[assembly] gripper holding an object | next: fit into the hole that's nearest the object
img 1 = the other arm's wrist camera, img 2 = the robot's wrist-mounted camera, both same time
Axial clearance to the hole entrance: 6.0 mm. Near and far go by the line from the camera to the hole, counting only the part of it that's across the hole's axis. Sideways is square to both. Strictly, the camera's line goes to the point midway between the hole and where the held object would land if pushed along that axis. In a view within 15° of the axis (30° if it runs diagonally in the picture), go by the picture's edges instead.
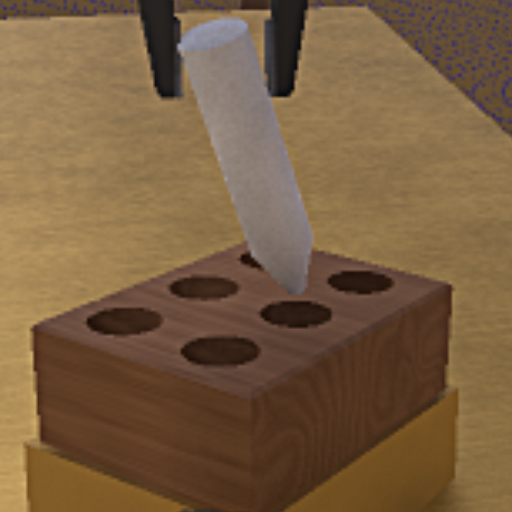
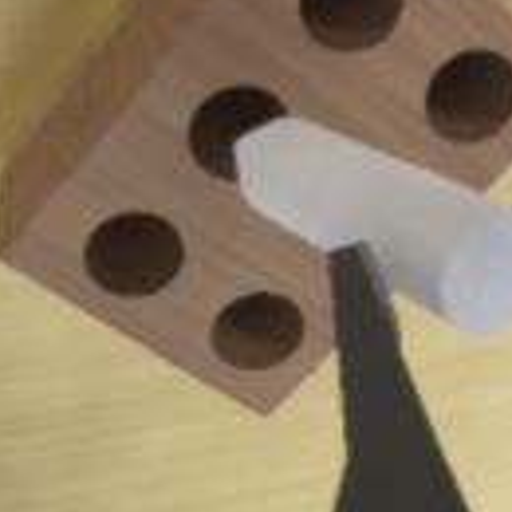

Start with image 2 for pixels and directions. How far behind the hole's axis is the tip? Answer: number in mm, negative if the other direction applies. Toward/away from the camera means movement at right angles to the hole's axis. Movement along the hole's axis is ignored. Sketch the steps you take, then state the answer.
Image 2: tip at (245, 147), hole at (240, 133)
Image 1: tip at (297, 290), hole at (296, 313)
Let g be the gap along the axis, d the offset away from image 2's camera, and s the offset to the right in image 2
s ≈ 0.1 mm
In image 2 it looks 2.3 mm out along the axis: 0.46 g + 0.89 d = 2.3
In image 1 it looks 5.4 mm out along the axis: 0.93 g + 0.34 d - 0.14 s = 5.4
Solving: g = 6.0 mm, d = -0.5 mm
Final answer: -0.5
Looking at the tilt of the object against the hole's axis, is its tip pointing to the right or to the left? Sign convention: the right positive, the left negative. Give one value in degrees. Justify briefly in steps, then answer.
Tip at (245, 147)
50 mm back along its center line: (427, 239)
If it were straight, that would be at (308, 336)
The difference has a component of 143.7 px to the right
At about 8.48 px/mm, that's 143.7 / 8.48 = 16.9 mm
Its tail end leans asin(16.9 / 50) = 20° that way, so its tip points to the left
Final answer: -20
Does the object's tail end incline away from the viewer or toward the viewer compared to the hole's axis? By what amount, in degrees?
6° toward
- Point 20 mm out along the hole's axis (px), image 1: (297, 231)
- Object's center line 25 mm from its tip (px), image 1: (266, 198)
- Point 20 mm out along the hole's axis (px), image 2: (261, 194)
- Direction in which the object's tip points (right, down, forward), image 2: [-0.26, -0.16, 0.95]
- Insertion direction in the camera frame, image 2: [0.02, -0.39, 0.92]
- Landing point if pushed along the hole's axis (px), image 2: (239, 131)
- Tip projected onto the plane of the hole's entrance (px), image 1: (296, 314)
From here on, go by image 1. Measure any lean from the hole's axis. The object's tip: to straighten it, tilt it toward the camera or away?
Toward, by 13°.
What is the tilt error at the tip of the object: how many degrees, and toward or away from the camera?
13° away from the camera
